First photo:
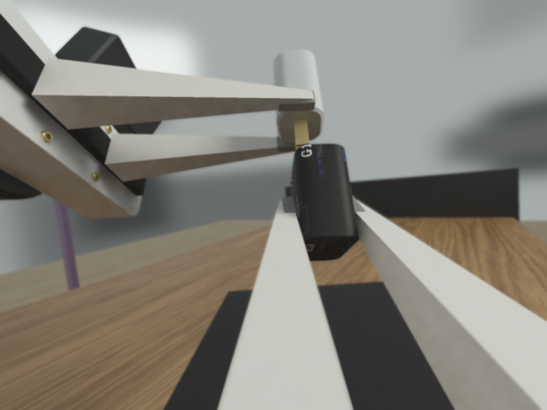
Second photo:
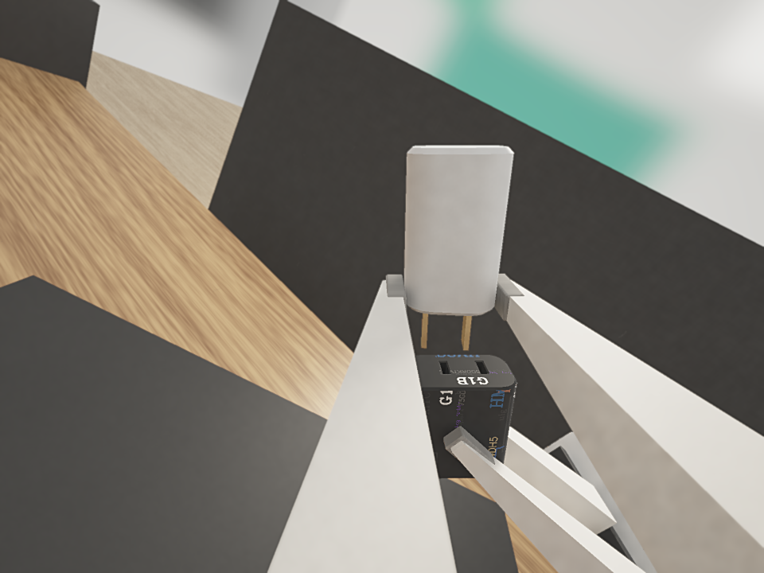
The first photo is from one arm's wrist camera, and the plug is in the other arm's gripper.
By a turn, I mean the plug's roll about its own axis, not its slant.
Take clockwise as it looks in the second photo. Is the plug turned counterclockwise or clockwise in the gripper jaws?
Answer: clockwise
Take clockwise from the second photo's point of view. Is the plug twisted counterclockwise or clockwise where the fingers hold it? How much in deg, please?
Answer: clockwise, 7°
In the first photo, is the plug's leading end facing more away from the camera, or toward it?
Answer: toward
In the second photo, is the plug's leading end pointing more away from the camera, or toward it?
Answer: away
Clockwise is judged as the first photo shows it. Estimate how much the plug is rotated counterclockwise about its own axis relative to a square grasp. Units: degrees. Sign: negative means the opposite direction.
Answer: +7
